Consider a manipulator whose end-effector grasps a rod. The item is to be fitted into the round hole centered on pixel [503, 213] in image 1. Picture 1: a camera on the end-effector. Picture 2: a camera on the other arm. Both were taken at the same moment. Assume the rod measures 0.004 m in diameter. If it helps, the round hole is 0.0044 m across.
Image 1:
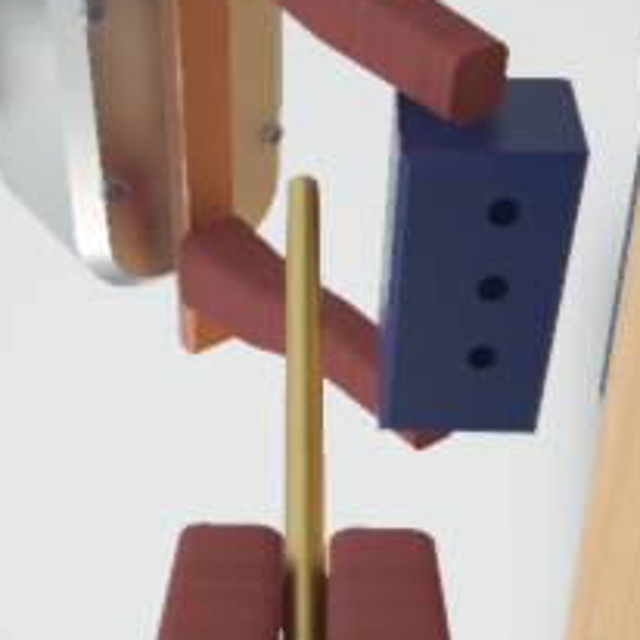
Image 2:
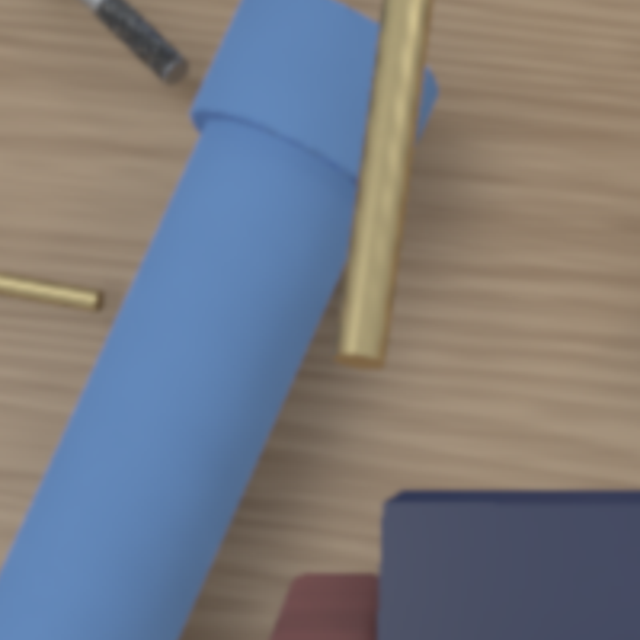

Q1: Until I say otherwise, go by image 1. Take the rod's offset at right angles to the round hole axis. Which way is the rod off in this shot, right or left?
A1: It's off to the left.
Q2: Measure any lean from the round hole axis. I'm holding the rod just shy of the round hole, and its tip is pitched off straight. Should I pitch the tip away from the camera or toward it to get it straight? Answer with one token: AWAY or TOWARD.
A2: AWAY
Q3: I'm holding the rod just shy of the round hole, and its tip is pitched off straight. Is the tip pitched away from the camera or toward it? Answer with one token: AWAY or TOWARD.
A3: TOWARD
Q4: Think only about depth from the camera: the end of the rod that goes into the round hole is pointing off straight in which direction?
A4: Toward the camera
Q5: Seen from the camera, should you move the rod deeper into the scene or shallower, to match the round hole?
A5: Deeper
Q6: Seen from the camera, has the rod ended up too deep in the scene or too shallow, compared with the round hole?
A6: Too shallow
